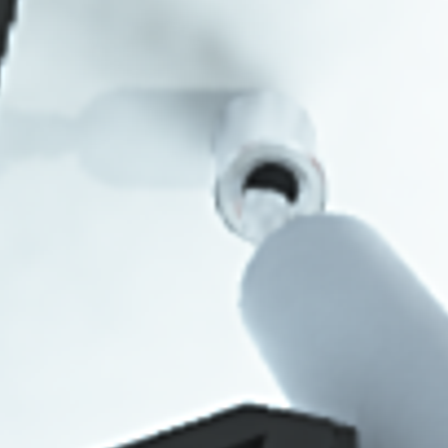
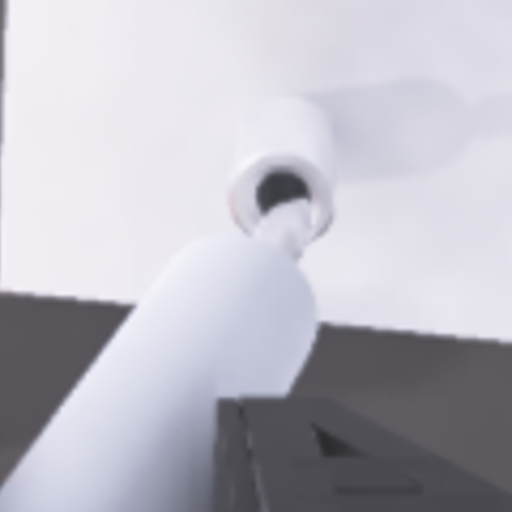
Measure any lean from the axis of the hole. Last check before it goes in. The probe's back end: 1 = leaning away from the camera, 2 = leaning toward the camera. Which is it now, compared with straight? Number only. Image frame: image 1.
1
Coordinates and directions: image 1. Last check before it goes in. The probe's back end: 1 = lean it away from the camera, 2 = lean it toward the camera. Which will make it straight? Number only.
2
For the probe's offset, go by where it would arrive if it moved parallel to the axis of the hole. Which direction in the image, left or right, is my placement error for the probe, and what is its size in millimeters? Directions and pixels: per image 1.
Left, 2 mm
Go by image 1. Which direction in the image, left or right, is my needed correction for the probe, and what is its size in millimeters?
Right, 2 mm
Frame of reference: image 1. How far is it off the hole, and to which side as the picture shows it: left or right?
2 mm to the left
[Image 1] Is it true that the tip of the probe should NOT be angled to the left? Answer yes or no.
yes
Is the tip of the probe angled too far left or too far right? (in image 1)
Too far left
